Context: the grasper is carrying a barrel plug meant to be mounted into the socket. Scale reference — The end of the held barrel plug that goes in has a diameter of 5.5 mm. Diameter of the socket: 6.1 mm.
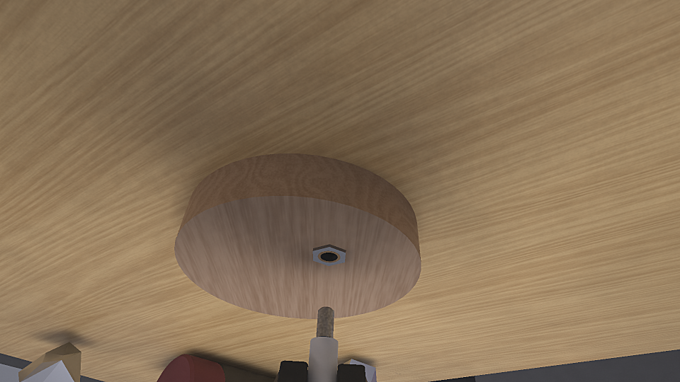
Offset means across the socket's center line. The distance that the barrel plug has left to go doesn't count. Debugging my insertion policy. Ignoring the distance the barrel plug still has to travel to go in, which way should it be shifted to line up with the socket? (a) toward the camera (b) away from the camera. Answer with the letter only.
a
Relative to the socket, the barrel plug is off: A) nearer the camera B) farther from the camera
B
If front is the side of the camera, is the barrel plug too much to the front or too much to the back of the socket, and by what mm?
Too much to the back, 6 mm.
